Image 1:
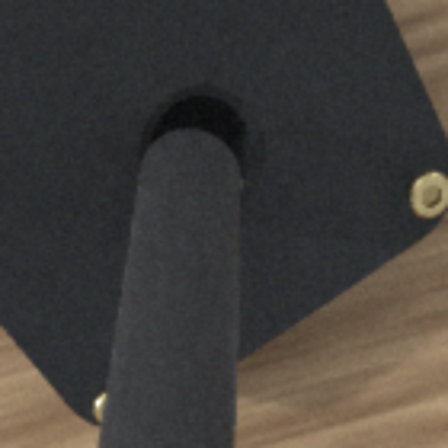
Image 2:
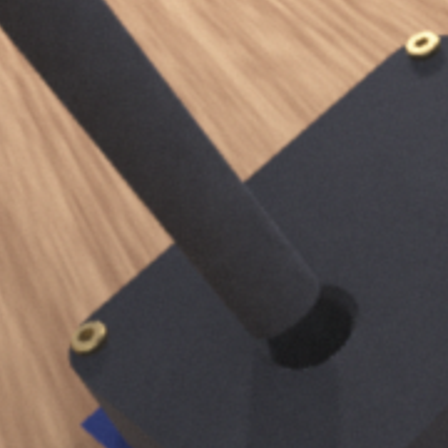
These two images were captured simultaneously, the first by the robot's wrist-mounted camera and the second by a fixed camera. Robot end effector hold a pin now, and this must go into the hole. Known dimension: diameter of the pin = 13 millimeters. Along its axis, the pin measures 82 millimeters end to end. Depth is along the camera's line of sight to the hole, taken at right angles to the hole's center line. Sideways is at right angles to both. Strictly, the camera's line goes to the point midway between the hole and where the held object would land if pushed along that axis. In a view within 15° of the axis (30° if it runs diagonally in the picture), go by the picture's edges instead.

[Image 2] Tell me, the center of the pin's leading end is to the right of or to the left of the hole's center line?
left

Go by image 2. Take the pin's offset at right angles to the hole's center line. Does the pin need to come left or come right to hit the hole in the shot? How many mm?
Right, 2 mm

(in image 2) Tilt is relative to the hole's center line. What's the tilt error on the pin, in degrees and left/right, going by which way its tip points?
8° right

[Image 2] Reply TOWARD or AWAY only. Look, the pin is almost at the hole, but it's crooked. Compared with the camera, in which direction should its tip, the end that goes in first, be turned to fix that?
AWAY

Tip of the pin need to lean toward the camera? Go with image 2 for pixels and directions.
No

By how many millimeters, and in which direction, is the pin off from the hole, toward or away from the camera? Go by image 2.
3 mm away from the camera

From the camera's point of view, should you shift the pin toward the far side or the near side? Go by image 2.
The near side

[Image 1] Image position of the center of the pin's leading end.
[190, 179]

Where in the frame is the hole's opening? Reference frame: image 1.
[203, 154]

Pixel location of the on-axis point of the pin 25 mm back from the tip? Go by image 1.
[181, 283]

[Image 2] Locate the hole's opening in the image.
[306, 326]

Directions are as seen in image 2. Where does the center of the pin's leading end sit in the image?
[283, 306]

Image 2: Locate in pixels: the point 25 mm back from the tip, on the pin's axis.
[185, 182]

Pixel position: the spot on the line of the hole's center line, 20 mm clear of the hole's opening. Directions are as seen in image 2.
[256, 234]

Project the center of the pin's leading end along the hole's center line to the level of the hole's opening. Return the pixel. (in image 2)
[290, 321]

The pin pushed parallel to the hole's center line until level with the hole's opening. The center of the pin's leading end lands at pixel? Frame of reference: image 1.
[186, 172]

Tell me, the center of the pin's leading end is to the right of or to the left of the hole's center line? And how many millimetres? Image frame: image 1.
left, 2 mm

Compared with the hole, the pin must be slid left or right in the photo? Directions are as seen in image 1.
Right
